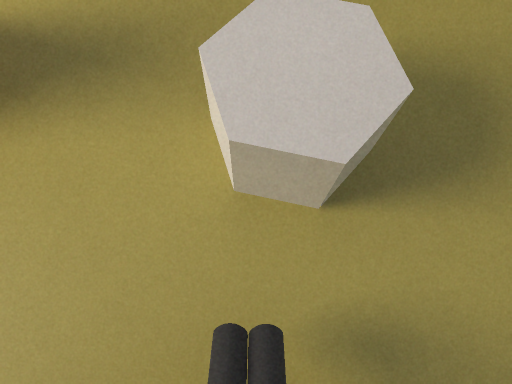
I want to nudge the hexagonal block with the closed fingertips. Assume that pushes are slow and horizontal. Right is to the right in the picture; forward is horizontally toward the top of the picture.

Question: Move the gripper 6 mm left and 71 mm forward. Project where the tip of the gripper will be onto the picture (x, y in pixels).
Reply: (232, 117)

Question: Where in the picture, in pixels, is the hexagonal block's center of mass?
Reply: (296, 106)

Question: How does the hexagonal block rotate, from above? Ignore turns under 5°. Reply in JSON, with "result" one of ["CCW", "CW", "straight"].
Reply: {"result": "CW"}
